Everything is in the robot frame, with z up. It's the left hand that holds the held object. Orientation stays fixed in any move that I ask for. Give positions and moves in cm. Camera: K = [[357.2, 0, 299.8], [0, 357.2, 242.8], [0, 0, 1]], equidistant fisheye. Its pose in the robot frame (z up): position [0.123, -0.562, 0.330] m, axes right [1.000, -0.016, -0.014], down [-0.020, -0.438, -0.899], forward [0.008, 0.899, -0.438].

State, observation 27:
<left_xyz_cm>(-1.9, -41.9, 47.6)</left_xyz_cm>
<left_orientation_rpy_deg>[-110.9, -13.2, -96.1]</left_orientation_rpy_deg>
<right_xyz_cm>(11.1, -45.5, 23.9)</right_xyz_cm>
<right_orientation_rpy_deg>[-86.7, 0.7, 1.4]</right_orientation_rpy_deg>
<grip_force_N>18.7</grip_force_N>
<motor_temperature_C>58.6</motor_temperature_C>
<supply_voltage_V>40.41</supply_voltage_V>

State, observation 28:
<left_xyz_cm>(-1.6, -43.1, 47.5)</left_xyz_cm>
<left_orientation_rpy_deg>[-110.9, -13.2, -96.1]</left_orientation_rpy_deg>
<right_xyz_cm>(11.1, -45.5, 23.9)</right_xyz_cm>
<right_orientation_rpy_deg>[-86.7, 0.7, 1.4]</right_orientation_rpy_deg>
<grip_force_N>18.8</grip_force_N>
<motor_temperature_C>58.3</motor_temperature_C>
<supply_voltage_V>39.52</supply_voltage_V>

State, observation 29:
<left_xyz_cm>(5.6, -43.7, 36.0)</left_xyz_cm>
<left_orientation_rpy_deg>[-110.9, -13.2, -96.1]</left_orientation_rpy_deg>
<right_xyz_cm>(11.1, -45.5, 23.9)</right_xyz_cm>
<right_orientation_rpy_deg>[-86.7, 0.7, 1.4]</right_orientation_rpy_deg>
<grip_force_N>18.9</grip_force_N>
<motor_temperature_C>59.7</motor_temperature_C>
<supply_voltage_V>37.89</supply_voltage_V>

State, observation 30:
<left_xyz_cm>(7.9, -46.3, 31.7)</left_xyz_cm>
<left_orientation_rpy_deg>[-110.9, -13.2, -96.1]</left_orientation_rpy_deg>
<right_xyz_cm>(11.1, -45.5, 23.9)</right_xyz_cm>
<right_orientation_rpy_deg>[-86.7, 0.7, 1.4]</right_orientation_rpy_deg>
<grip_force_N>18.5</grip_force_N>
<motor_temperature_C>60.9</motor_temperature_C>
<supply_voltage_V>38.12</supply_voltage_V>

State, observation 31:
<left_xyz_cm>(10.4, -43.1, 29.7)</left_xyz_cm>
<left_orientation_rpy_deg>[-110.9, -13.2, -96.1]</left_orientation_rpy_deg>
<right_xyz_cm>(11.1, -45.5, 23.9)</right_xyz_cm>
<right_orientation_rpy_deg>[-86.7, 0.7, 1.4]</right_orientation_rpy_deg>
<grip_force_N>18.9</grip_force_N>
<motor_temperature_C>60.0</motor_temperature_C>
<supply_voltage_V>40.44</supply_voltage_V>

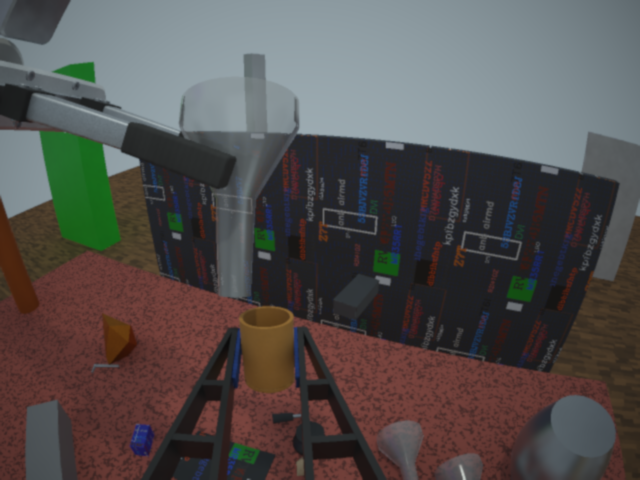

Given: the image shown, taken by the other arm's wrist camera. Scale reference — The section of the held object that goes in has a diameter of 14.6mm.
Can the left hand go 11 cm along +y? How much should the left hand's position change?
(0.0, 11.0, 0.0)
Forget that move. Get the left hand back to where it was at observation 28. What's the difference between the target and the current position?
(-12.0, 0.0, 17.8)
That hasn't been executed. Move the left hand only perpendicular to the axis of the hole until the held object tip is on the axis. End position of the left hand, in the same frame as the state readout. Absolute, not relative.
(11.5, -43.1, 29.7)
